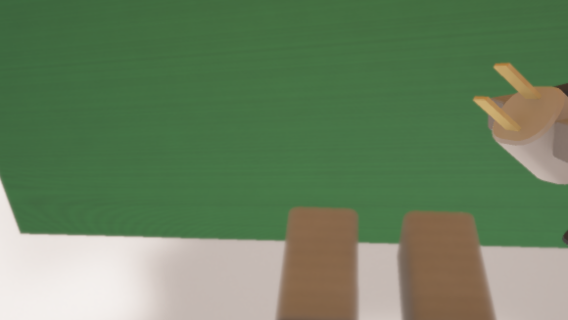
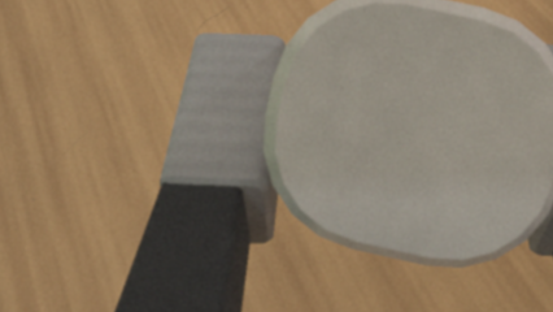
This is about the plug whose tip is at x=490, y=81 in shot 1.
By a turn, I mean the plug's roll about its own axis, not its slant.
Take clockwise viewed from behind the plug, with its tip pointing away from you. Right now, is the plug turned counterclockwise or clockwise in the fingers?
clockwise
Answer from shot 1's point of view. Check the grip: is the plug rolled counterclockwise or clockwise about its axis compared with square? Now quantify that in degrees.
counterclockwise, 10 degrees
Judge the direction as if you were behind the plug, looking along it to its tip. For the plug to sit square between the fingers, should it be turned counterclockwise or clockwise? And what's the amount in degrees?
counterclockwise, 10 degrees
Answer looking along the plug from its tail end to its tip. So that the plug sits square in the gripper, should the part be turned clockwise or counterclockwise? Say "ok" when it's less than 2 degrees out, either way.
counterclockwise
